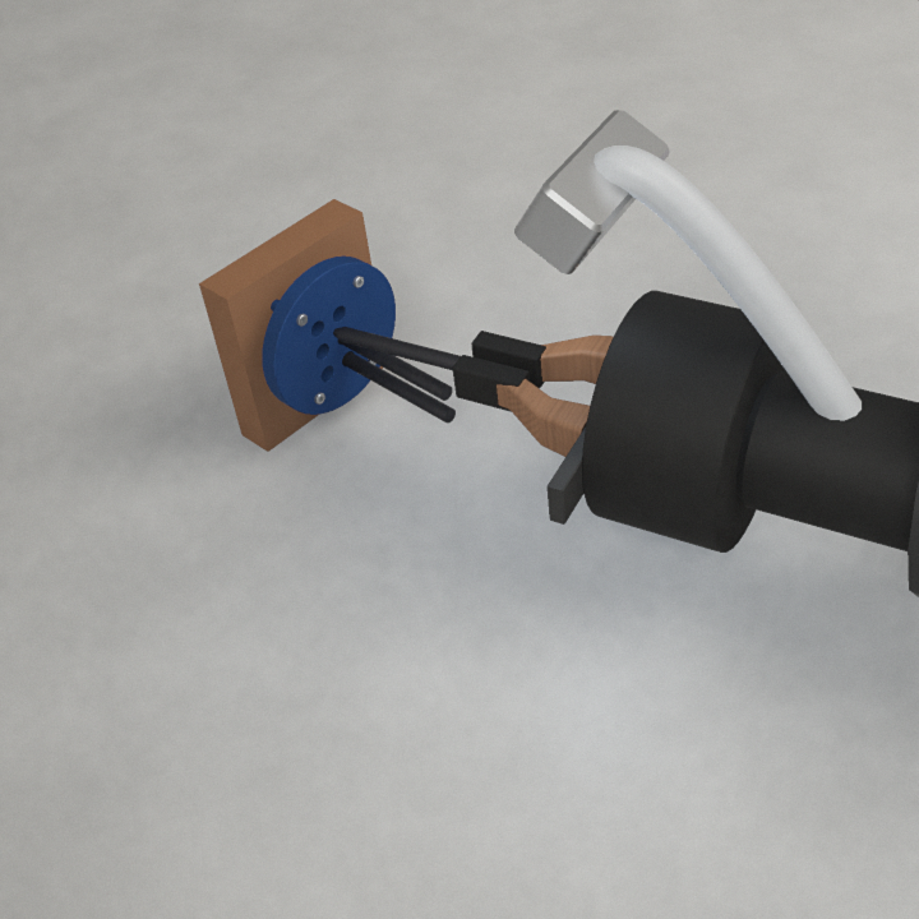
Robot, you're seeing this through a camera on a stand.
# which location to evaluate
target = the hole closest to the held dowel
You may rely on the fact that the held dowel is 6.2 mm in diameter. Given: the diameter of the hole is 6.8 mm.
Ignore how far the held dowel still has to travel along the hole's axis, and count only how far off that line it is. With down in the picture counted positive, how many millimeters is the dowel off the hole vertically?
-2 mm
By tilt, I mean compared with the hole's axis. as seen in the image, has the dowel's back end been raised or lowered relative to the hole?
it's been raised.
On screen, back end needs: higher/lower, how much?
Lower, 12°
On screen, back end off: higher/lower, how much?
Higher, 12°
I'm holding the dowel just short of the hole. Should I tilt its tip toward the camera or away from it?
Away from the camera.
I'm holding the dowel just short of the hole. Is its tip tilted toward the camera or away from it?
Toward the camera.
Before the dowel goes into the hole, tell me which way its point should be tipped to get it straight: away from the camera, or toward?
Away
